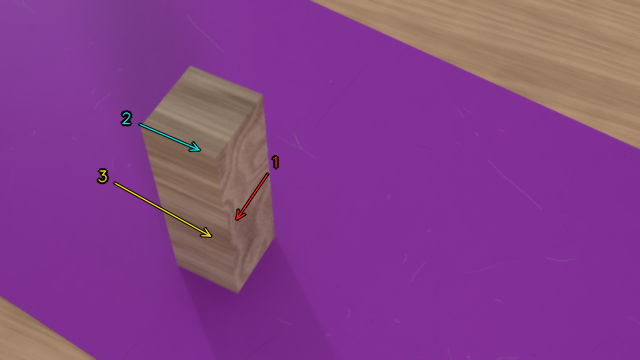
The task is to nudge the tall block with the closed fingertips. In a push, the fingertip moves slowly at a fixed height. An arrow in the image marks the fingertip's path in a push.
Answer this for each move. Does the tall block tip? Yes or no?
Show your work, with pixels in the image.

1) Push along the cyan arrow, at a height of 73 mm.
Center of mass: (215, 188)
Path: (139, 124) to (198, 149)
The push is 73 mm up, and the edge of the base is 16 mm past the center of mass.
Tipping takes table friction over about 0.2, and most tables have more.
Answer: Yes
